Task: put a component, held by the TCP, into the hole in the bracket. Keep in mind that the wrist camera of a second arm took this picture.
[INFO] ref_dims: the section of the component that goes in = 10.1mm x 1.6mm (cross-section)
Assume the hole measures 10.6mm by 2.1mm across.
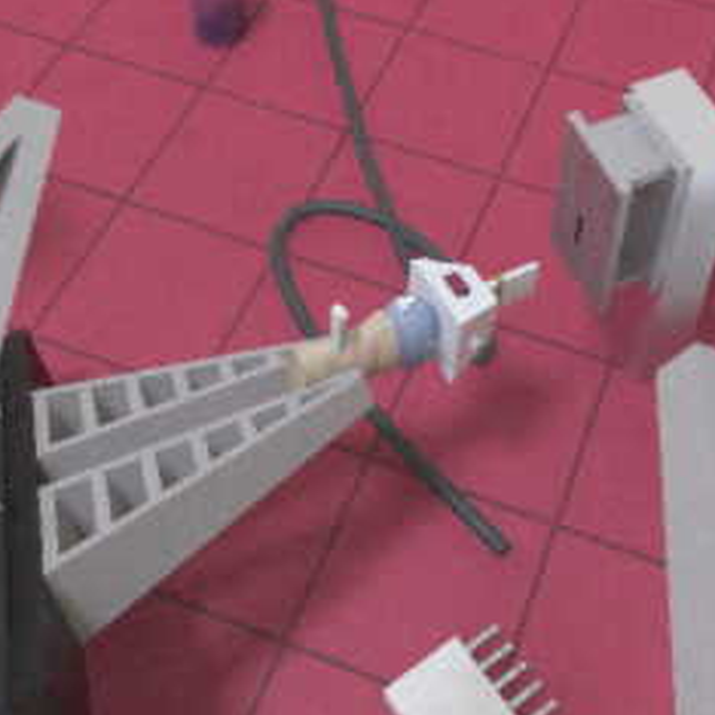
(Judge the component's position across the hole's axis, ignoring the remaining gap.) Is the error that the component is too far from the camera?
No
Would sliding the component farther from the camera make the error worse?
No
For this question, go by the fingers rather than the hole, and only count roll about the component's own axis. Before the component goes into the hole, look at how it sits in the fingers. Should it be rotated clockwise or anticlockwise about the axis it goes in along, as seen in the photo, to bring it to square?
It should be rotated anticlockwise.
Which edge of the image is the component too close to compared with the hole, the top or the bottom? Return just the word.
bottom
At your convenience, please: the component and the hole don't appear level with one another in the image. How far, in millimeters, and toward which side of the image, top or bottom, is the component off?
Toward the bottom, 6.4 mm
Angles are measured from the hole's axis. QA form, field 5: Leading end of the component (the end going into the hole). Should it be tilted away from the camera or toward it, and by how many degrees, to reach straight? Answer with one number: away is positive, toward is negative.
-8°
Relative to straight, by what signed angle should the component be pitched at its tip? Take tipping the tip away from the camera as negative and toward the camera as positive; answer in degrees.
+8°
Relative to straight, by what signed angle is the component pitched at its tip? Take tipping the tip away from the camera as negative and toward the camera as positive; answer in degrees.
-8°
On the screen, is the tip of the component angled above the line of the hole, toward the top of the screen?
Yes
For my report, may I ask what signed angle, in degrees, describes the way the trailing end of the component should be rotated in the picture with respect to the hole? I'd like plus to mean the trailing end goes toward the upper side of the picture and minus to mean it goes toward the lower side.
+3°
